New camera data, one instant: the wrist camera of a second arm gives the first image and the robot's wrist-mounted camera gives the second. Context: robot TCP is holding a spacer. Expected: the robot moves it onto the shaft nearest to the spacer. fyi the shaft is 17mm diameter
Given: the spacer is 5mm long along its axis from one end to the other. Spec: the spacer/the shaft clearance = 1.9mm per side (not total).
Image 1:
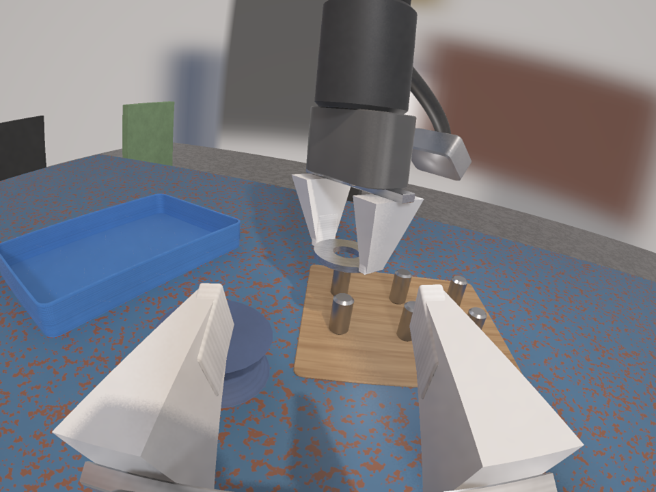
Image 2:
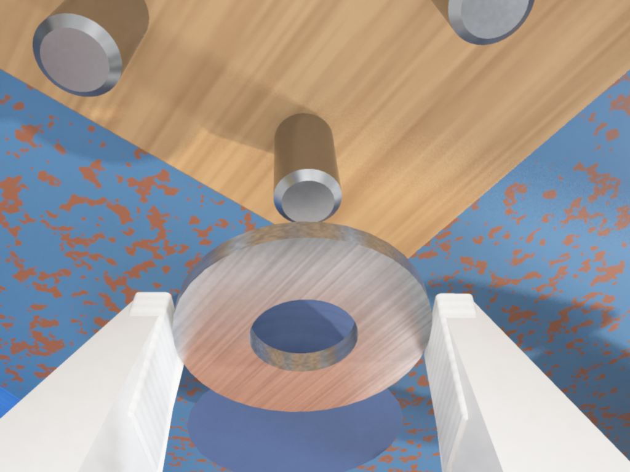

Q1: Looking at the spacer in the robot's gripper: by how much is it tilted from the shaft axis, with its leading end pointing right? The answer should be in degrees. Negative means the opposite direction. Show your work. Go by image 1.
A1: Leading end at (345, 257)
10 mm back along its center line: (347, 245)
If it were straight, that would be at (347, 245)
The difference has a component of 0.2 px right
At about 1.35 px/mm, that's 0.2 / 1.35 = 0.1 mm
Its tail end leans asin(0.1 / 10) = 1° that way, so its leading end points left
Answer: -1
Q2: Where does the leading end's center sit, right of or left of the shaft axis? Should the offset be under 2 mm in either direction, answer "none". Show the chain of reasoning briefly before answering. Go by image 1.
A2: Leading end at (345, 257), shaft at (344, 297)
Gap along the axis ≈ 34.8 mm
Pushed straight on, it lands at (339, 296)
Its miss has a component of 5.0 px left
Scale that way ≈ 1.26 px/mm
Offset = 5.0 / 1.26 = 4.0 mm
Answer: left
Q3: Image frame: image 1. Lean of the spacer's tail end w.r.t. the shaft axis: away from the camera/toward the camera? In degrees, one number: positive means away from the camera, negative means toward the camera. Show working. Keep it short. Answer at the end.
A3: If it were straight, the spacer would be seen about 65° from end-on
It's seen about 66° from end-on
Its tail end leans 66 - 65 = 1° away from the camera, so its leading end points toward the camera
Answer: +1
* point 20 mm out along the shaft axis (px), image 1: (347, 275)
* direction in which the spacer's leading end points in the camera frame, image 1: [-0.14, 0.91, 0.39]
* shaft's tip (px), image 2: (308, 202)
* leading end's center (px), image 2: (303, 319)
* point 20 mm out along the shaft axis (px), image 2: (311, 257)
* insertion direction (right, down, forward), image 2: [-0.05, -0.64, 0.77]
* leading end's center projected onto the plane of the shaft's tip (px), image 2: (298, 213)
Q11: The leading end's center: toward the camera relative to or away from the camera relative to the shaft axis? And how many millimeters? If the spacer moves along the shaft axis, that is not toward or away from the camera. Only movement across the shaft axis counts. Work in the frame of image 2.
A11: away, 3.1 mm
